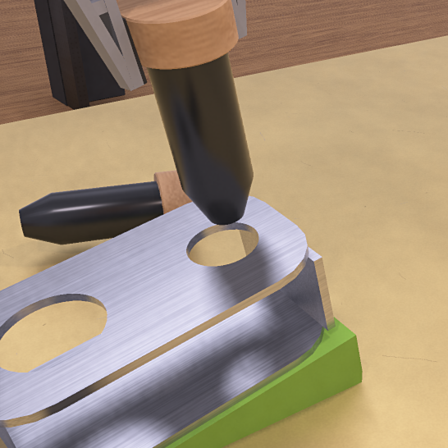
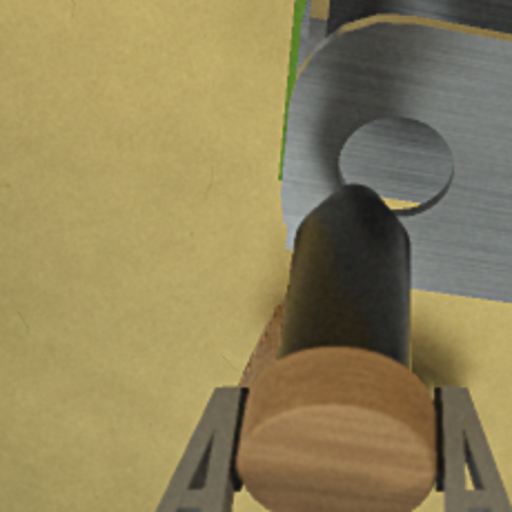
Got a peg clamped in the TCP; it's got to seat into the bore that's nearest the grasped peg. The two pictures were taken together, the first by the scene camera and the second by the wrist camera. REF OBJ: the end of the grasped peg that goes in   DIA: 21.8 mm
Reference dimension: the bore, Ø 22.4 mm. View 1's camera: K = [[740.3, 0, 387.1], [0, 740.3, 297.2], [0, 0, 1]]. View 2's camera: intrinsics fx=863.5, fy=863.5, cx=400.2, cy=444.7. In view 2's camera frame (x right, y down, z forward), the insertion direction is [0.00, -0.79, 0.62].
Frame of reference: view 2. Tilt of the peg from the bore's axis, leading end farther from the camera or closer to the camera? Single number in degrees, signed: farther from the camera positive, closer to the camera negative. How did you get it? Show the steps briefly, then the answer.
If it were straight, the peg would be seen about 37° from end-on
It's seen about 34° from end-on
Its rear end leans 37 - 34 = 3° closer to the camera, so its leading end points farther from the camera
Final answer: 3
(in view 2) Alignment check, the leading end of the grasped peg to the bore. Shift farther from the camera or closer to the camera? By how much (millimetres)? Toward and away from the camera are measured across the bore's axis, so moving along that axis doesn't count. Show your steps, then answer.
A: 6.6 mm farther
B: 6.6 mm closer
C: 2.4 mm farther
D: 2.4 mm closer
View 2: leading end at [355, 208], bore at [396, 169]
View 1: leading end at [226, 214], bore at [222, 243]
Let g be the gap along the axis, d the offset away from view 2's camera, and s the offset to the right in view 2
s ≈ -7.7 mm
In view 2 it looks 7.4 mm out along the axis: 0.56 g + 0.83 d + 0.03 s = 7.4
In view 1 it looks 8.4 mm out along the axis: 0.83 g + 0.49 d - 0.26 s = 8.4
Solving: g = 3.8 mm, d = 6.6 mm
Final answer: B
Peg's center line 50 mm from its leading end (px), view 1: [188, 62]
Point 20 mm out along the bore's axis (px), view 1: [206, 188]
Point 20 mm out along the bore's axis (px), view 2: [395, 235]
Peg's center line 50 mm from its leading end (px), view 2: [342, 391]
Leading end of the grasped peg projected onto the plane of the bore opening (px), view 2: [356, 197]
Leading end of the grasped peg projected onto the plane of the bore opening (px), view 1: [229, 224]
